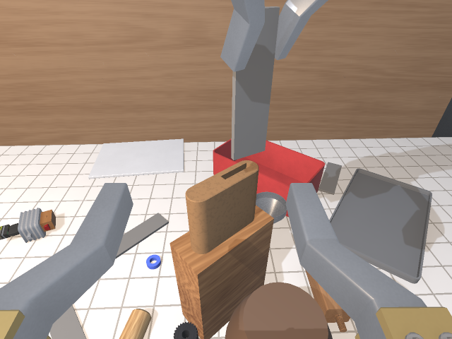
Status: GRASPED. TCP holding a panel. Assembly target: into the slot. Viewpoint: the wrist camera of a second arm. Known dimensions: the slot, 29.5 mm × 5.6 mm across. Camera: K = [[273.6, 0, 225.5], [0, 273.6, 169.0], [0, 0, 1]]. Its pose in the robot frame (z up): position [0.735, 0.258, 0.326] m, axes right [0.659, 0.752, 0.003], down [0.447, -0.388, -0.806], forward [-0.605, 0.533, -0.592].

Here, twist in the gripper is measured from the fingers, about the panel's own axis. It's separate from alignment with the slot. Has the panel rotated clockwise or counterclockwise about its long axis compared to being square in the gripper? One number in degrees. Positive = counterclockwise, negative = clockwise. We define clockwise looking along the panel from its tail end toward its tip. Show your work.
Across its tip, its midline runs from [232, 159] to [263, 149]
Square in the fingers, that would run from [234, 161] to [260, 148]
So it's rolled about 12° clockwise
Final answer: -12

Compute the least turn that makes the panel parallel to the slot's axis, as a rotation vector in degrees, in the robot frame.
[0, 0, 0]

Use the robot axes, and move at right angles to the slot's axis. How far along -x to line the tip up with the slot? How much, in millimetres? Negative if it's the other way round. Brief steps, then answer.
Move right ≈ -9.0 mm, along [0.71, 0.70, 0.00]
Move farther from the camera ≈ 8.8 mm, along [-0.70, 0.71, 0.00]
x: -9.0 × 0.71 + 8.8 × -0.7 = -12.6 mm
Final answer: 12.6

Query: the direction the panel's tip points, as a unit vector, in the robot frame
[0.00, 0.00, -1.00]

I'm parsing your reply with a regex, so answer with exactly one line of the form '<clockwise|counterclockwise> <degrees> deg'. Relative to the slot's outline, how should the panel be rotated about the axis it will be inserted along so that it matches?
counterclockwise 12 deg

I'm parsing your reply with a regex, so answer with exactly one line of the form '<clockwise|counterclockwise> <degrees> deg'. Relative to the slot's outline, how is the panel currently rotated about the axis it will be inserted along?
clockwise 12 deg

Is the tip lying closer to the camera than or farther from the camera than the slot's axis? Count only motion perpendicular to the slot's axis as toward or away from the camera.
Closer

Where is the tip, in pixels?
[248, 154]

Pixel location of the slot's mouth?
[236, 170]

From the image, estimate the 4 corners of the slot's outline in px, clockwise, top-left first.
[220, 176], [246, 162], [251, 165], [225, 179]

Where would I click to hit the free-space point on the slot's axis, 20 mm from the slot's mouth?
[236, 150]

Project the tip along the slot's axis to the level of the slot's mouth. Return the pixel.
[246, 177]
